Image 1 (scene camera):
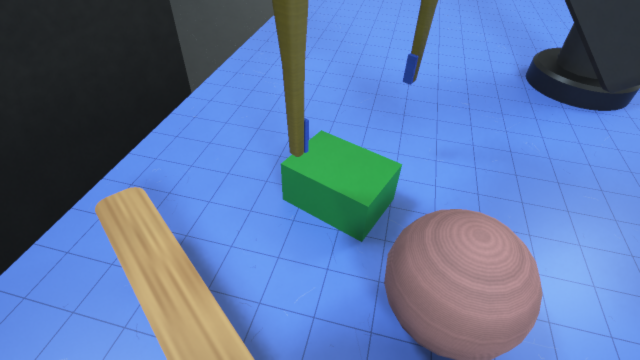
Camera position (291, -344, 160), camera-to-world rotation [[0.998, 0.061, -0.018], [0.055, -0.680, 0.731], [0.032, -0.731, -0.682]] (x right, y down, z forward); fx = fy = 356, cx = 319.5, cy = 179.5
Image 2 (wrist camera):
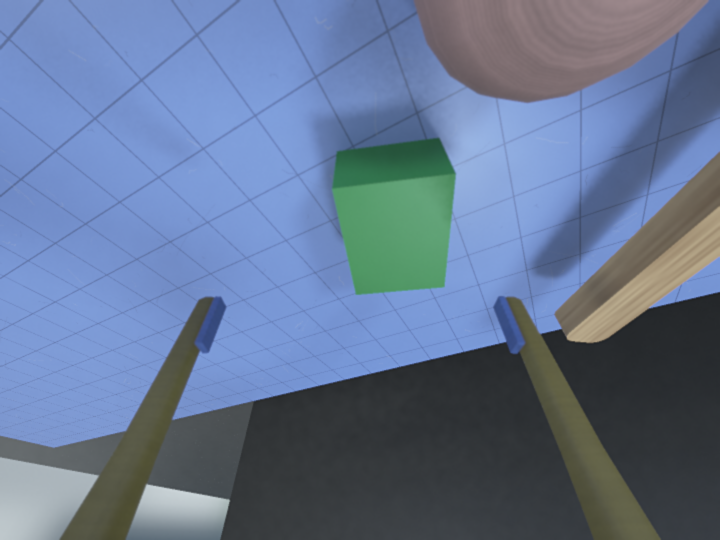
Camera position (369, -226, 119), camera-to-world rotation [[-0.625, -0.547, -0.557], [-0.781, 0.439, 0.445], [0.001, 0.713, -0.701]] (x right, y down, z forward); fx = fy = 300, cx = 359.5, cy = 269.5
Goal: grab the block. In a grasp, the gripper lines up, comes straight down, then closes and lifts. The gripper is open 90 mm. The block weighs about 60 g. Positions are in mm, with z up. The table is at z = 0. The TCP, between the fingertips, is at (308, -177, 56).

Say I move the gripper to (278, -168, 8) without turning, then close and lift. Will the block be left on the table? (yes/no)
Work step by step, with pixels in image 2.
Open fingertips: (295, 262) and (469, 262)
Their height above the table: 8 mm
Way in: clear.
The fingers overlap it by 21 mm from their tips.
They only catch its edge, so the first finger pushes it aside.
Answer: yes
